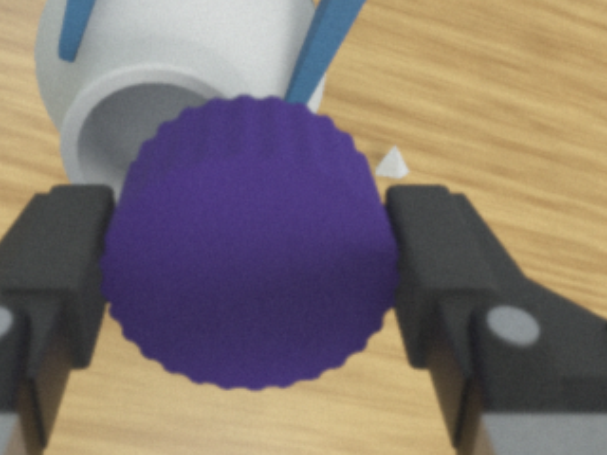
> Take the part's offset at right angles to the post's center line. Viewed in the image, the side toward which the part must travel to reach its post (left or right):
Left
